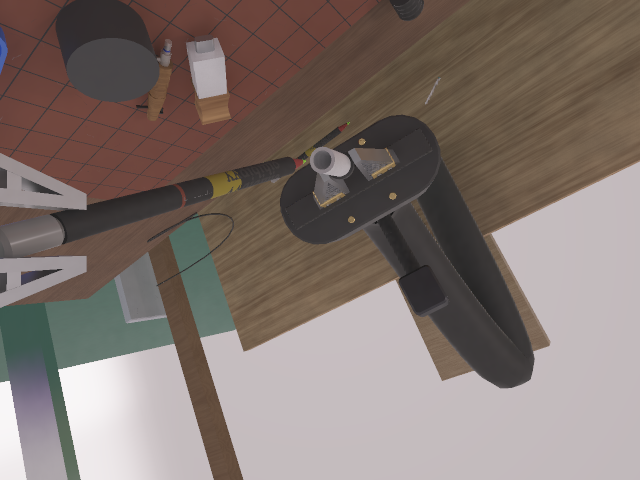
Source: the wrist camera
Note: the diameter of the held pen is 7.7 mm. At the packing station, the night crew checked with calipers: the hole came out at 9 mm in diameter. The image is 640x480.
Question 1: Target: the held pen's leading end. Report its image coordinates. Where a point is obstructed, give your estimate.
[305, 160]
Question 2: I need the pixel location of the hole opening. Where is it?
[322, 160]
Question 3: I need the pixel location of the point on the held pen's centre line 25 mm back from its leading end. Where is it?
[274, 169]
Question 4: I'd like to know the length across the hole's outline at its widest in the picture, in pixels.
19
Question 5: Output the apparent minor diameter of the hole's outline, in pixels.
18
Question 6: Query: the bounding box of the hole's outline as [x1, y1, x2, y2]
[313, 150, 331, 169]
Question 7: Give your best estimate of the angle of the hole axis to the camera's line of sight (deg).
19
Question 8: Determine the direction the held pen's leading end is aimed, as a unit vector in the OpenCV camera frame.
[0.49, -0.30, 0.82]
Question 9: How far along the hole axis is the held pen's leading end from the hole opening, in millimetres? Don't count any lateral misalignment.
5.2 mm
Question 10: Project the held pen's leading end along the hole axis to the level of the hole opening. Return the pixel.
[309, 161]
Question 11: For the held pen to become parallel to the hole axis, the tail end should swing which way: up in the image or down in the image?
Up
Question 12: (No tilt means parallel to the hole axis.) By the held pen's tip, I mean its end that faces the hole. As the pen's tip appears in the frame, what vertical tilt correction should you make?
Tip tilted down
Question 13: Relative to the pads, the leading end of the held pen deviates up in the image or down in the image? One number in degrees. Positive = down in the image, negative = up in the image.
-18
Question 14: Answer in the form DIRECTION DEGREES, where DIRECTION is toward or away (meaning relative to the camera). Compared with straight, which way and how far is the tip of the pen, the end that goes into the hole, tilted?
toward 8
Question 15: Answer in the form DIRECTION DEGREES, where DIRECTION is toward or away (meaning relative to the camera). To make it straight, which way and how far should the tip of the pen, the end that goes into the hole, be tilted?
away 8
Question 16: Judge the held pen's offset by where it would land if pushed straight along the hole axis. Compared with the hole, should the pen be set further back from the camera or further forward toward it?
Further forward
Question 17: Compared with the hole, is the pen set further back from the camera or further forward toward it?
Further back
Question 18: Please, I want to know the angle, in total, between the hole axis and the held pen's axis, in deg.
17
